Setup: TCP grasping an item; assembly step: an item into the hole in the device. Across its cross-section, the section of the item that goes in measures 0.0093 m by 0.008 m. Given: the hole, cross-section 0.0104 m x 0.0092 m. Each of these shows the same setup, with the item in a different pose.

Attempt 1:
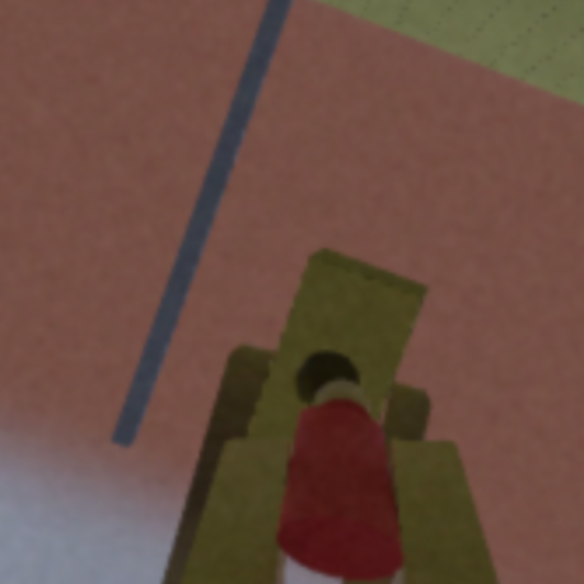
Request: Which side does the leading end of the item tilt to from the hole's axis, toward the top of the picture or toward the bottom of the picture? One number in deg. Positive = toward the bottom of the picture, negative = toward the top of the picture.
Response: 0.6
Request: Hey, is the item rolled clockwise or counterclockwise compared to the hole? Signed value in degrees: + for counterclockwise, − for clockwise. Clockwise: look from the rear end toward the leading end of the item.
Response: 7.1
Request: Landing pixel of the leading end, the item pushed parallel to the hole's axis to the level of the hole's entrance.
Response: (351, 391)
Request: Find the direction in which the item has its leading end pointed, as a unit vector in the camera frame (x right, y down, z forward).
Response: [-0.01, -0.17, 0.99]

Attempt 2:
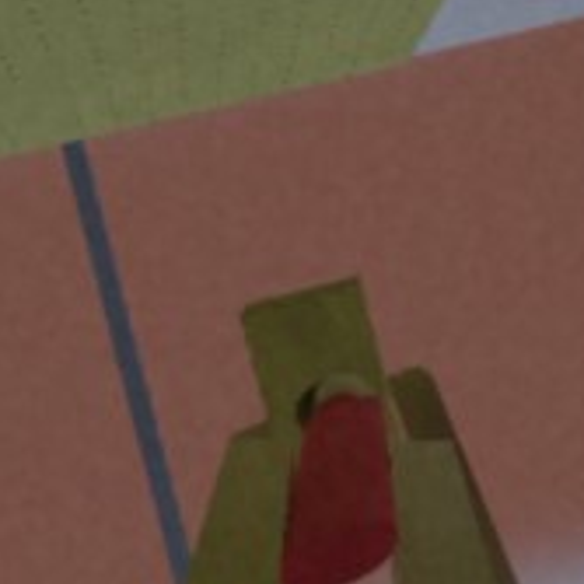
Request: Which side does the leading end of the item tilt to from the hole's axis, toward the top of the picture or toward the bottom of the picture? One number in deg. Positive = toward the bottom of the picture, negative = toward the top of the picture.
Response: -1.3
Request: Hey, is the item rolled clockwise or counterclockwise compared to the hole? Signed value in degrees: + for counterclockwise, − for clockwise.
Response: 10.7
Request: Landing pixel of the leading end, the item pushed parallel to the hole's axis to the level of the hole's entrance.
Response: (344, 394)
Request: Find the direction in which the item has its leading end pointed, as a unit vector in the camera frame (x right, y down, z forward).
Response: [0.00, -0.19, 0.98]

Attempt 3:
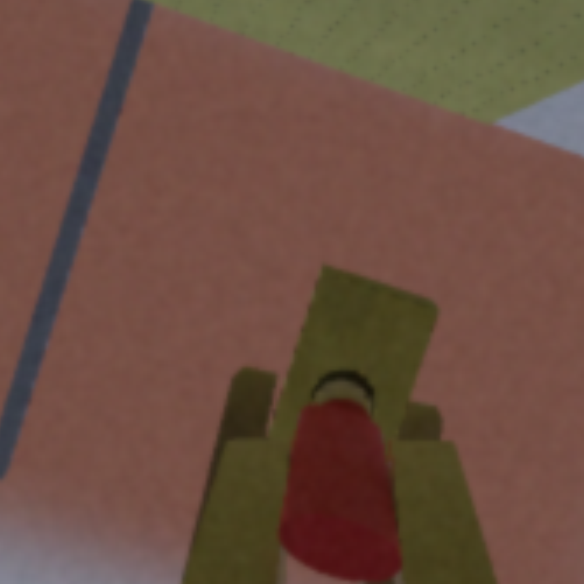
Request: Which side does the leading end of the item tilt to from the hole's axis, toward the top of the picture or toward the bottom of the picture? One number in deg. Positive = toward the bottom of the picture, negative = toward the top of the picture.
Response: 0.0
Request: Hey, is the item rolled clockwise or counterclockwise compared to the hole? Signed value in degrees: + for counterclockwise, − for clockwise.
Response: 0.0
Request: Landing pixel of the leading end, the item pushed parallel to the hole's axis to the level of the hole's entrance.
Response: (341, 399)
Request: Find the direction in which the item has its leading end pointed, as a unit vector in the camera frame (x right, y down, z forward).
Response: [-0.01, -0.17, 0.99]

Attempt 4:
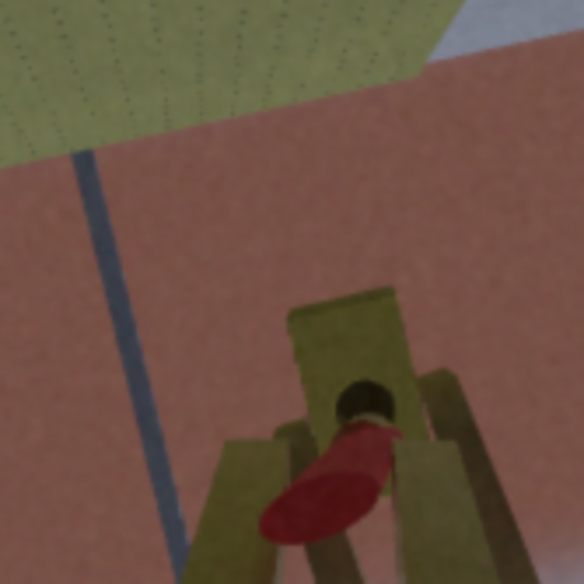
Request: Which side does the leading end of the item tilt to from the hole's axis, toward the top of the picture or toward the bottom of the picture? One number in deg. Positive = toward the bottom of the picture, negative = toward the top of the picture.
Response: 5.9
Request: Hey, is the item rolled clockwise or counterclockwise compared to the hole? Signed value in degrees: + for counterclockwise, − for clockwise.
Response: 8.5
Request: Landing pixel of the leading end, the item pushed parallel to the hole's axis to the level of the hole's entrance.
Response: (365, 410)
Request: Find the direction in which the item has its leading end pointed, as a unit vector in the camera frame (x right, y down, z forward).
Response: [0.06, -0.06, 1.00]

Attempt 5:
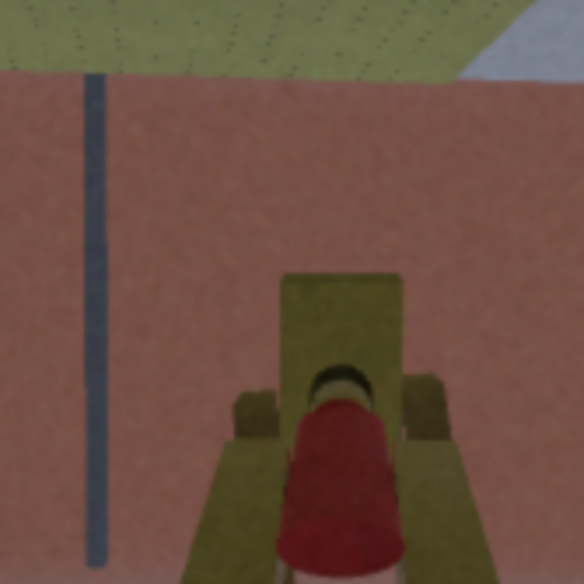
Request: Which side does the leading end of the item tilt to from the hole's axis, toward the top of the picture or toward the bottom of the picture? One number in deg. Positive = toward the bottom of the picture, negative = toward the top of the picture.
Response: 0.0
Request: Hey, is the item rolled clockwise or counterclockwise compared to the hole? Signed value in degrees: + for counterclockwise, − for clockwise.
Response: 0.0
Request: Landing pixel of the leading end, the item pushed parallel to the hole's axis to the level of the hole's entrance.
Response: (341, 396)
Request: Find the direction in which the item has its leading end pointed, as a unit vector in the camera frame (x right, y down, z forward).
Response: [-0.01, -0.17, 0.99]

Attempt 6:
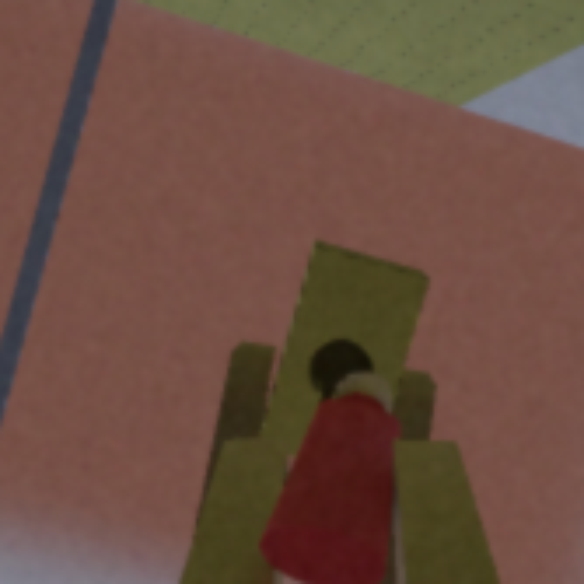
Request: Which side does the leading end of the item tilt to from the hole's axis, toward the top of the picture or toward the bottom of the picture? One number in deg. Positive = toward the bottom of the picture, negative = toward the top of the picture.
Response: -1.2
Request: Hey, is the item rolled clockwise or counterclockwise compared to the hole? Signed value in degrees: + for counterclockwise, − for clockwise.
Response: 2.2
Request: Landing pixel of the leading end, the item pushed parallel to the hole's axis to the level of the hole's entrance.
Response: (359, 382)
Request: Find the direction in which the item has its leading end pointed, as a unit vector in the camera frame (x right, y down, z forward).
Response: [0.05, -0.19, 0.98]

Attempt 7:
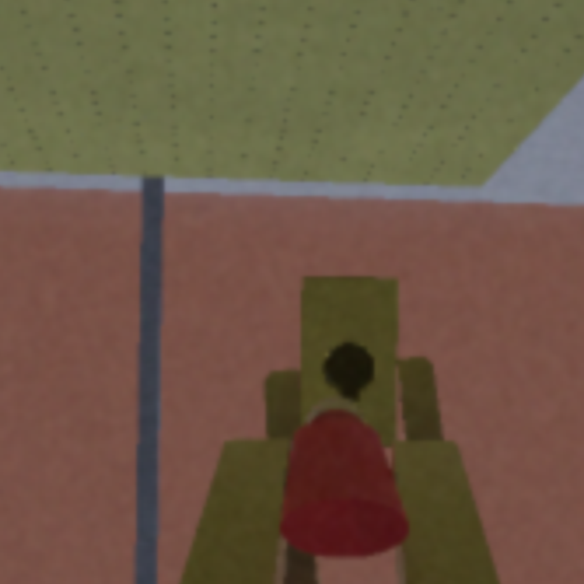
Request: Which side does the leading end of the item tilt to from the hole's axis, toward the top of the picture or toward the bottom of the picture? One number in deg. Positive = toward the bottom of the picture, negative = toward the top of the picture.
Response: -1.8
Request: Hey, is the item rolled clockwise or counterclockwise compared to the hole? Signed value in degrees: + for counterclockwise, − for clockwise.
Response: 0.1
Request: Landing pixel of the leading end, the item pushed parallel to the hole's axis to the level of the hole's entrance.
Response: (349, 395)
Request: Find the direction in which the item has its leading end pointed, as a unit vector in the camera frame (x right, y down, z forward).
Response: [-0.03, -0.11, 0.99]
